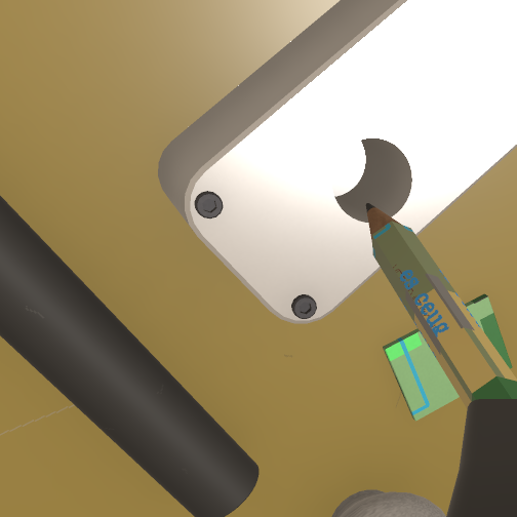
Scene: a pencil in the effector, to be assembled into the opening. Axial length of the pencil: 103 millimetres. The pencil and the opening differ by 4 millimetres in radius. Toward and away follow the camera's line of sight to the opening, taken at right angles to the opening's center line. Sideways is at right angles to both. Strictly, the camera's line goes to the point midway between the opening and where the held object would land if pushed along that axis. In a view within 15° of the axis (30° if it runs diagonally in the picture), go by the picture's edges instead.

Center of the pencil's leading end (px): [367, 204]
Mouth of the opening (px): [372, 181]
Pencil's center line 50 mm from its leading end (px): [465, 354]
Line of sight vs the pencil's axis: 33°
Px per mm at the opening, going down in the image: 5.1
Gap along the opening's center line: 1.4 mm
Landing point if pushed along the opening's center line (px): [365, 203]
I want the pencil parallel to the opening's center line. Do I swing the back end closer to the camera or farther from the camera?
Closer
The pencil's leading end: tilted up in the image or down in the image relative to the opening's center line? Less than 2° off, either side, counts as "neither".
Up
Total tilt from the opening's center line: 17°
